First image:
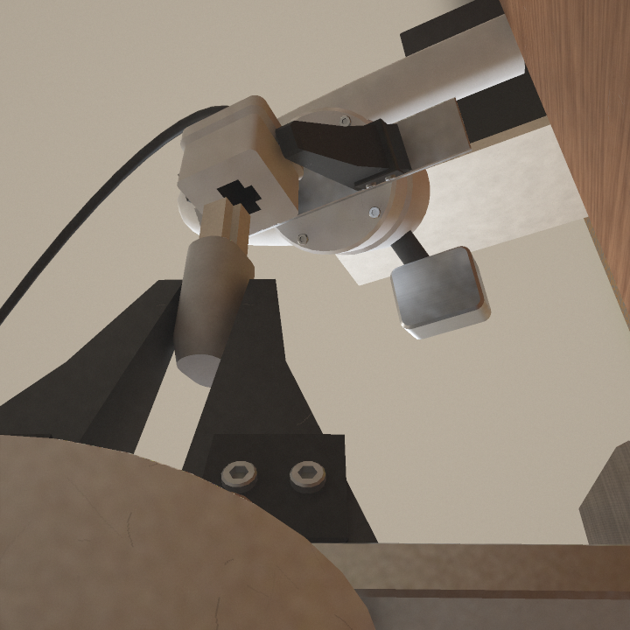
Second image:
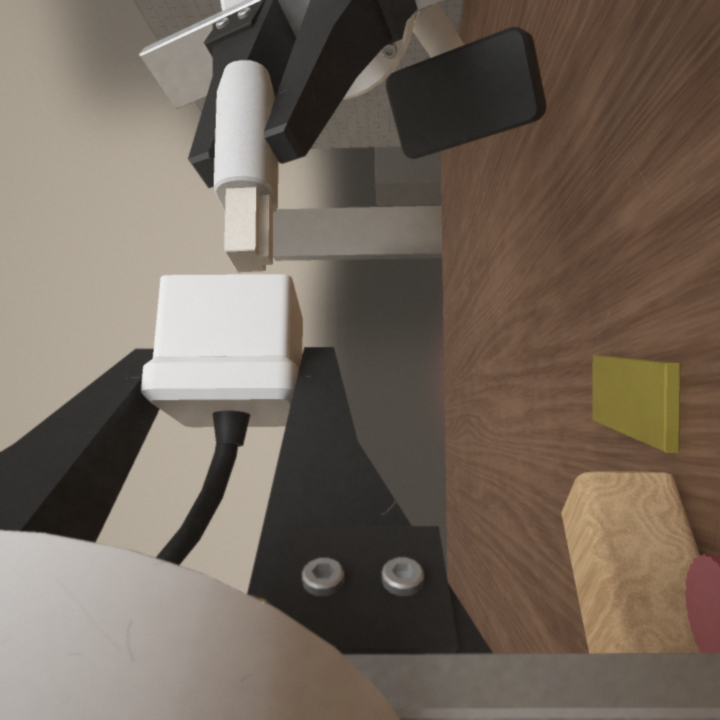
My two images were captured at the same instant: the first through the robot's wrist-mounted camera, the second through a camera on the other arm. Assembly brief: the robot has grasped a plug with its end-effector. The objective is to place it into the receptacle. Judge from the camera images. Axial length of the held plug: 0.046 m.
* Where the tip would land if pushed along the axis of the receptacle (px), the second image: (243, 309)
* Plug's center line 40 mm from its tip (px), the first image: (211, 347)
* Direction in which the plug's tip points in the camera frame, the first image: [0.00, -0.82, 0.57]
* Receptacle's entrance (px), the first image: (239, 199)
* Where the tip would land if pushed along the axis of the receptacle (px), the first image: (230, 187)
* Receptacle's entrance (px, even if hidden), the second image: (237, 300)
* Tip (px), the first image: (227, 215)

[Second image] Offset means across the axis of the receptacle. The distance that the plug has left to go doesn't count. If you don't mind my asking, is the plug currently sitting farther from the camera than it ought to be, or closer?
farther

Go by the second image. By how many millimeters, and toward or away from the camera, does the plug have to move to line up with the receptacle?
4.5 mm toward the camera.
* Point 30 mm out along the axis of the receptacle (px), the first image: (230, 281)
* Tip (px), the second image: (245, 261)

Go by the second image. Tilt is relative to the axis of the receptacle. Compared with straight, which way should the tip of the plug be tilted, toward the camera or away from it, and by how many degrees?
Toward the camera, 1.7°

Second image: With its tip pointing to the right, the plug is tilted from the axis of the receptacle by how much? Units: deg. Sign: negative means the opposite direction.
1.8
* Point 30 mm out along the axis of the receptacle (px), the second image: (244, 175)
